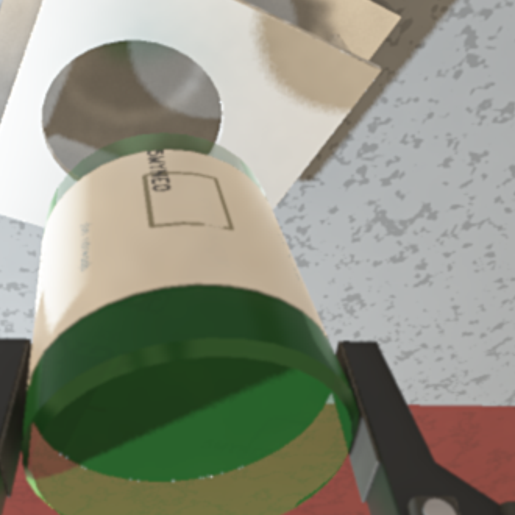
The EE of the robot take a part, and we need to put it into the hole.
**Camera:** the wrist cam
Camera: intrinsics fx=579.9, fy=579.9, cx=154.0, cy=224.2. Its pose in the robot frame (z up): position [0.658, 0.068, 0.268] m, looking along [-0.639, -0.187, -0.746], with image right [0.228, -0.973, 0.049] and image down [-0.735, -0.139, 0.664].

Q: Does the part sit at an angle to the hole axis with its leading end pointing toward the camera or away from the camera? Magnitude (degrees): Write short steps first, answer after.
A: If it were straight, the part would be seen about 42° from end-on
It's seen about 37° from end-on
Its rear end leans 42 - 37 = 5° toward the camera, so its leading end points away from the camera
=> 5 degrees away

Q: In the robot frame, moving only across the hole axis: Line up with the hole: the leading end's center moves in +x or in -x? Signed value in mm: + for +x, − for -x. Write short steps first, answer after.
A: Move right ≈ -5.9 mm, along [0.26, -0.97, 0.00]
Move away from the camera ≈ -0.3 mm, along [-0.97, -0.26, 0.00]
x: -5.9 × 0.26 + -0.3 × -0.97 = -1.2 mm
=> -1.2

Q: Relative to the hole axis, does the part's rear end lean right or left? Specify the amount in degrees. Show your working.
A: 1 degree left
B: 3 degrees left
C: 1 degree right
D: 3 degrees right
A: Leading end at (157, 228)
50 mm back along its center line: (178, 365)
If it were straight, that would be at (169, 379)
The difference has a component of 9.8 px right
At about 4.55 px/mm, that's 9.8 / 4.55 = 2.2 mm
Its rear end leans asin(2.2 / 50) = 3° that way, so its leading end points left
=> D

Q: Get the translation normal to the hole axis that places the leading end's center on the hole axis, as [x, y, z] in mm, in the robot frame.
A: [-1.3, 5.8, 0.0]

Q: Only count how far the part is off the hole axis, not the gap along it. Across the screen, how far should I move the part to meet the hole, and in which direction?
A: 5.9 mm to the left

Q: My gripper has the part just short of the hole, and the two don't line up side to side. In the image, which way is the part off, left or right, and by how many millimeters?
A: Right, 5.9 mm

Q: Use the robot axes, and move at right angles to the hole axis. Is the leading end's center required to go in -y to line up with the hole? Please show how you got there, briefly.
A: Move right ≈ -5.9 mm, along [0.26, -0.97, 0.00]
Move away from the camera ≈ -0.3 mm, along [-0.97, -0.26, 0.00]
y: -5.9 × -0.97 + -0.3 × -0.26 = 5.8 mm
=> No

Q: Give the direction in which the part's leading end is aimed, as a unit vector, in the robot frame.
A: [-0.10, 0.02, -1.00]

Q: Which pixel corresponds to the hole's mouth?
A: (132, 126)

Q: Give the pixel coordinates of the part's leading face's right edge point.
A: (259, 219)

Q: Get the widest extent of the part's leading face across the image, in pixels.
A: 207

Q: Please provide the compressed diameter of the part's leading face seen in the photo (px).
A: 164

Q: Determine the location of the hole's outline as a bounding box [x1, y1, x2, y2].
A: [41, 40, 222, 197]

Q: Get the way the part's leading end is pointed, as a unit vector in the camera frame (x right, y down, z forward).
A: [-0.09, -0.59, 0.80]

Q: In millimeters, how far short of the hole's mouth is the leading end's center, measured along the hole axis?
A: 54.3 mm

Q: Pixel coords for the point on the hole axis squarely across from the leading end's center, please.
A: (136, 228)

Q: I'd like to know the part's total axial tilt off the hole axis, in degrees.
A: 6
